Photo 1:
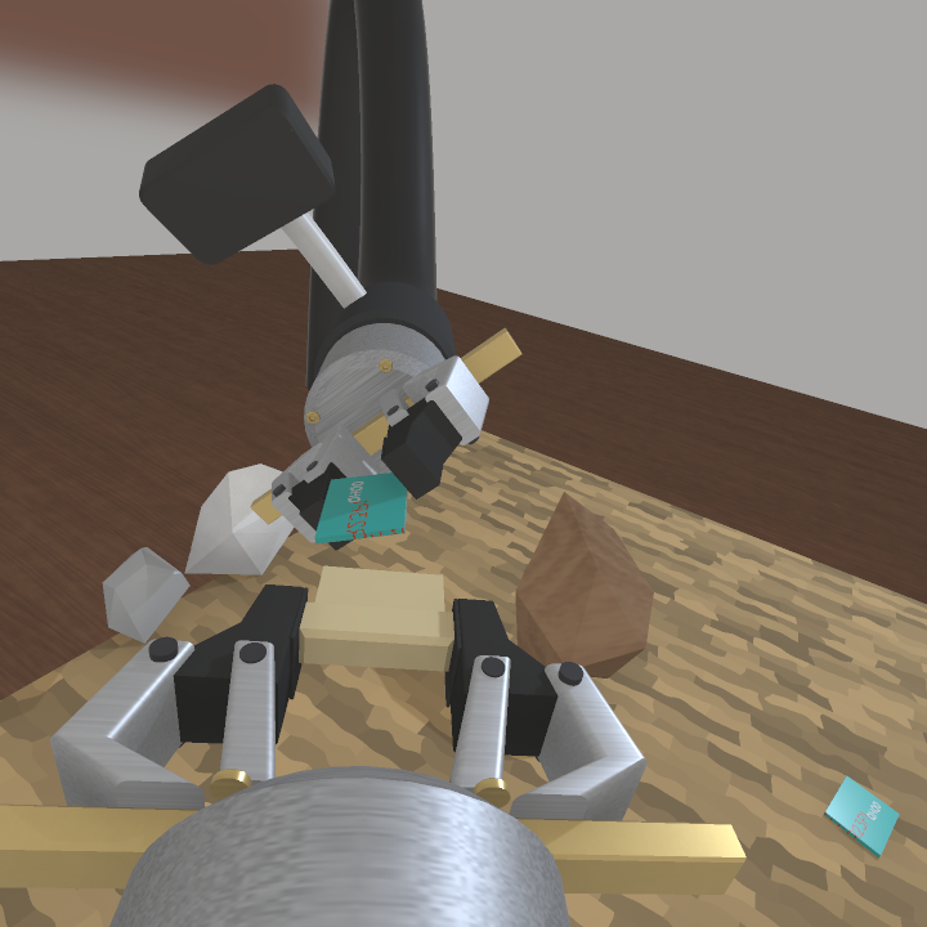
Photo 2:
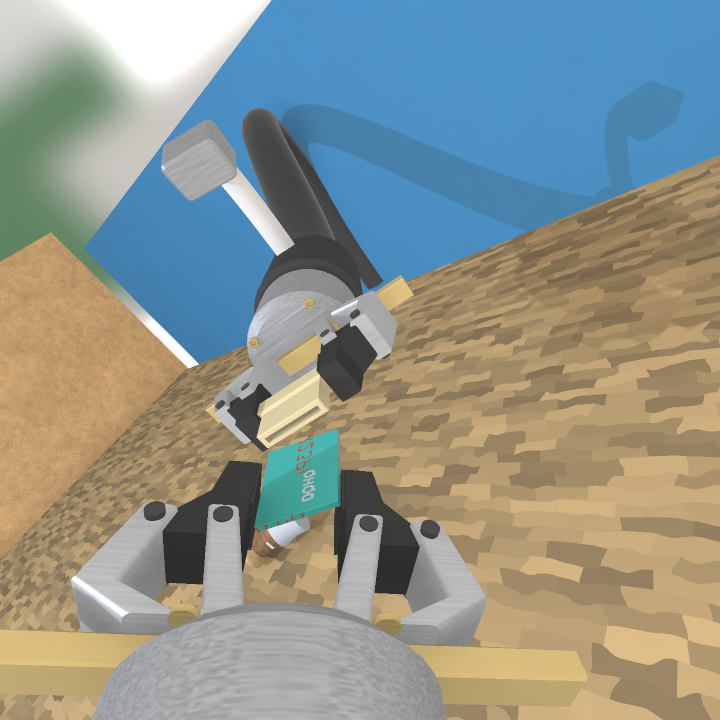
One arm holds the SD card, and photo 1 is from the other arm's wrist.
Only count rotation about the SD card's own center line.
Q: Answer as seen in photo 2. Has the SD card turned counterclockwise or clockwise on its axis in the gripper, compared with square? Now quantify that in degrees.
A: 29° counterclockwise
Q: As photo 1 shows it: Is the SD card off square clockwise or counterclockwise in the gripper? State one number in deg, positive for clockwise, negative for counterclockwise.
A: 29
